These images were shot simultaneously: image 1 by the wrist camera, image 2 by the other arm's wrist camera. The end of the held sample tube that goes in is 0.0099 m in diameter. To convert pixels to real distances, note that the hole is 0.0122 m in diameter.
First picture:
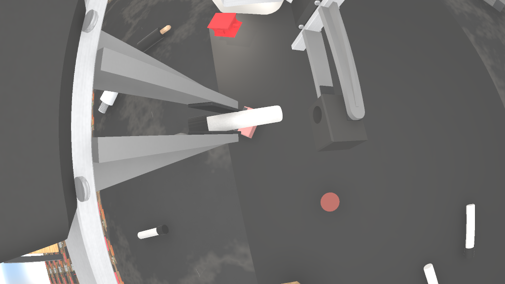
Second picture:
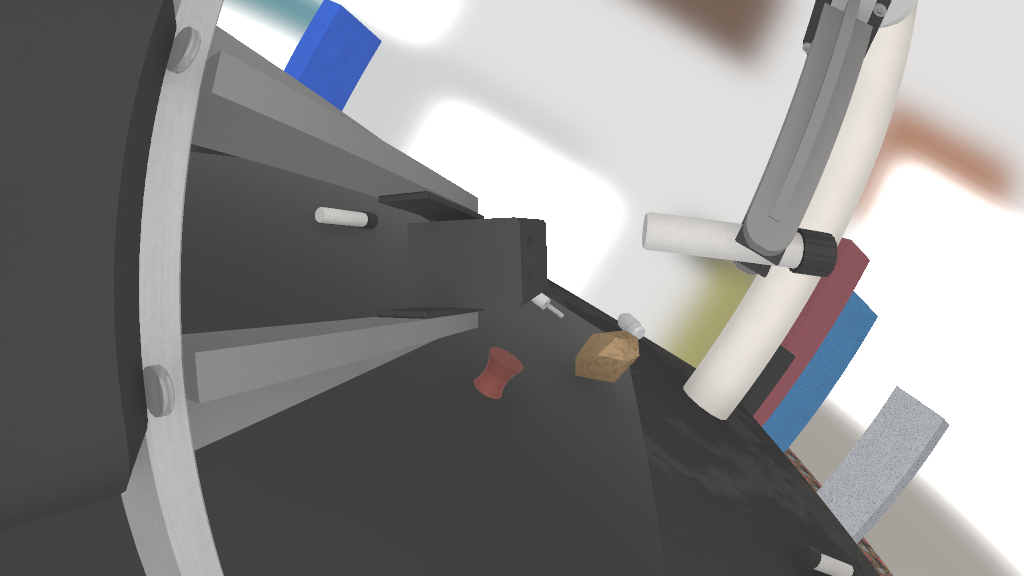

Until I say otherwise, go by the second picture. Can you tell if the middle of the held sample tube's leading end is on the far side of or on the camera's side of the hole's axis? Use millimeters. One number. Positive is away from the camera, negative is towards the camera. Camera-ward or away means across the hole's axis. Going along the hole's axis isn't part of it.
1.9
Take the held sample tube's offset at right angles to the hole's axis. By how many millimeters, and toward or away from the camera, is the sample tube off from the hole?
1.9 mm away from the camera.
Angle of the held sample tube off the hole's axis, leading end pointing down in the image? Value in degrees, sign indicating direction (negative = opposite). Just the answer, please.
-6.7
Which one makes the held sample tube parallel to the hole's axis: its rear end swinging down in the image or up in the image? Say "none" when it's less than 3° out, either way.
up
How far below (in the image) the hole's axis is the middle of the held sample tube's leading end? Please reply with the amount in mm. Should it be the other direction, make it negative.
-6.6
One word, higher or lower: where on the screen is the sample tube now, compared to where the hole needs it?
higher
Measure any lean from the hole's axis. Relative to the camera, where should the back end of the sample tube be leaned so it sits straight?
Toward the camera
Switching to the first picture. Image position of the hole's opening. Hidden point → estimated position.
x=317, y=114
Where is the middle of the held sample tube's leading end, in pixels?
x=280, y=113
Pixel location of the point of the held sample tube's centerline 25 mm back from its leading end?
x=239, y=119
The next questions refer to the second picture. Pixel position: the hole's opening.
x=530, y=258
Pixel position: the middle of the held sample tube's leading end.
x=644, y=230
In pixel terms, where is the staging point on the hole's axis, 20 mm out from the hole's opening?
x=606, y=257
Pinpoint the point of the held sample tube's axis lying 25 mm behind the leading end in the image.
x=735, y=241
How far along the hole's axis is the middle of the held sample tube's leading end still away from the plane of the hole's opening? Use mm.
30.0 mm
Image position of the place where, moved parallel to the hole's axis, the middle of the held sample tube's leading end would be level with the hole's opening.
x=531, y=233
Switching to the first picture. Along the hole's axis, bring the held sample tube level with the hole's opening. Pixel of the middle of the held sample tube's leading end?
x=322, y=113
